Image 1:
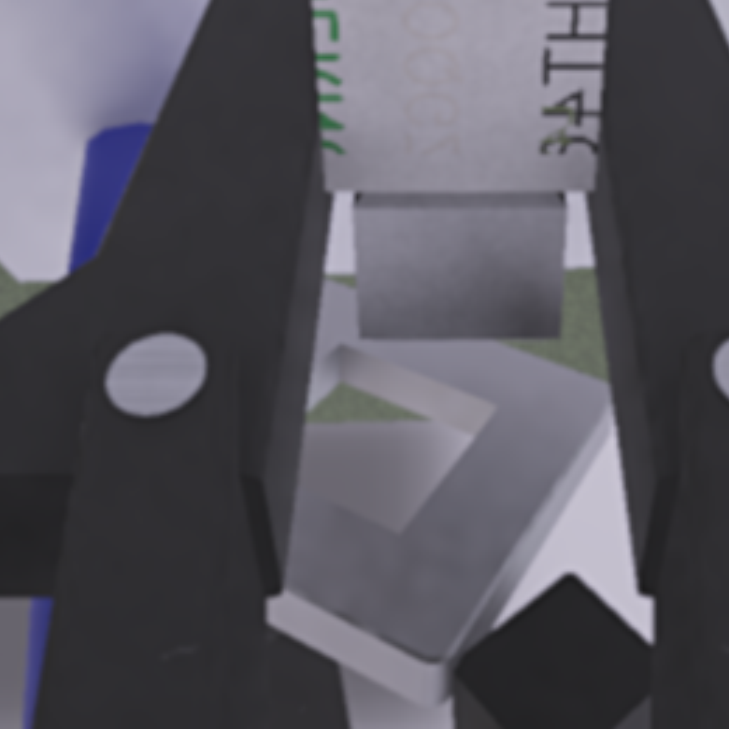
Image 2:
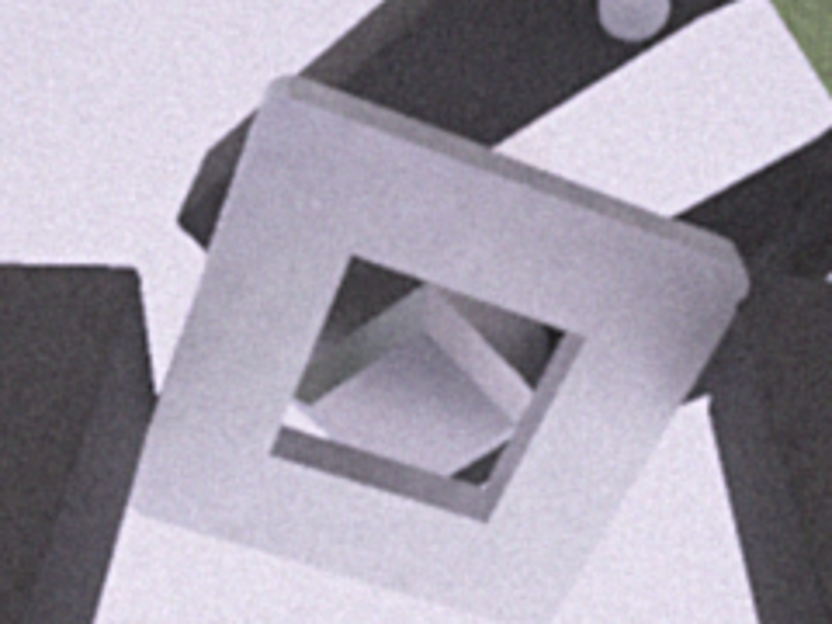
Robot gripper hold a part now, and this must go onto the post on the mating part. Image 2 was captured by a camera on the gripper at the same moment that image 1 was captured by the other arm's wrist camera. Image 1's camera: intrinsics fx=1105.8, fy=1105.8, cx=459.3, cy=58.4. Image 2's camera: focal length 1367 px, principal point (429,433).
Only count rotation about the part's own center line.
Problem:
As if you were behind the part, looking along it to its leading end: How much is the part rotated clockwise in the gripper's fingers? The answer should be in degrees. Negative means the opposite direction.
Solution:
21
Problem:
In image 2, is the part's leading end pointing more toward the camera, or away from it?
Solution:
Away
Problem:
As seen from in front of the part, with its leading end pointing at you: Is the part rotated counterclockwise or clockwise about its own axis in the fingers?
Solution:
Counterclockwise
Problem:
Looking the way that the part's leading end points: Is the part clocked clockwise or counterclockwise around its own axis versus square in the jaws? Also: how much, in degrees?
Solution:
Clockwise, 21 degrees
